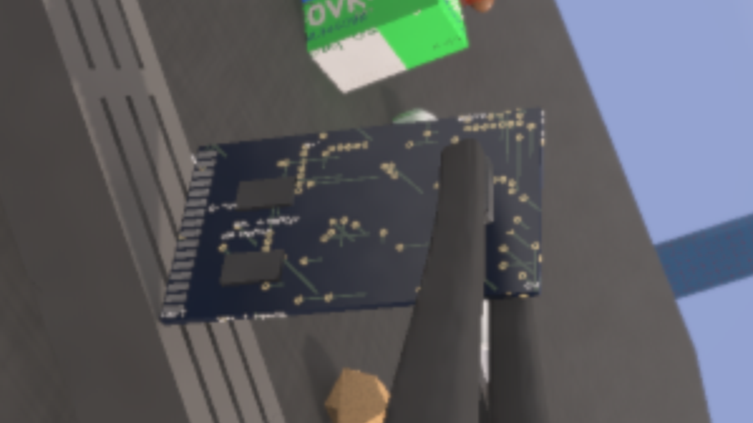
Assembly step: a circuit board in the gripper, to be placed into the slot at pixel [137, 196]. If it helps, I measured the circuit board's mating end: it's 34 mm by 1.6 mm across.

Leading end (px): [181, 231]
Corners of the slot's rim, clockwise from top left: [99, 97], [105, 97], [174, 293], [168, 296]
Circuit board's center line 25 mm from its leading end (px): [321, 218]
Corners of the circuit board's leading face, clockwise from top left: [197, 146], [201, 151], [162, 326], [158, 321]
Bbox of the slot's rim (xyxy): [99, 97, 174, 296]
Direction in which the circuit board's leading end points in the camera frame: [-0.97, 0.11, 0.21]
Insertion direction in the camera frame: [-0.93, 0.32, 0.20]
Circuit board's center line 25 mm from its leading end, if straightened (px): [315, 184]
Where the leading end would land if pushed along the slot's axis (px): [163, 237]
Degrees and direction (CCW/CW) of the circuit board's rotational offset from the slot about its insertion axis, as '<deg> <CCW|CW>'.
39.5 CW
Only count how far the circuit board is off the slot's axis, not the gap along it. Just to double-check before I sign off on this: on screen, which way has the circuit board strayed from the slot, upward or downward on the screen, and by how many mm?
Downward, 8.0 mm
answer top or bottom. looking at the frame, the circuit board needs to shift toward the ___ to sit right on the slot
top
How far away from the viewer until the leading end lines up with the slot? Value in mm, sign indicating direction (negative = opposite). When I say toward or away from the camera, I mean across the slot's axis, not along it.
-3.6
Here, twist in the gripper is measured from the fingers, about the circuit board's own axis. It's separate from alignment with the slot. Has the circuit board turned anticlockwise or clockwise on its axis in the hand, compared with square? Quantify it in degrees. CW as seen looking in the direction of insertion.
22.5 degrees anticlockwise
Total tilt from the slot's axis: 12.8 degrees
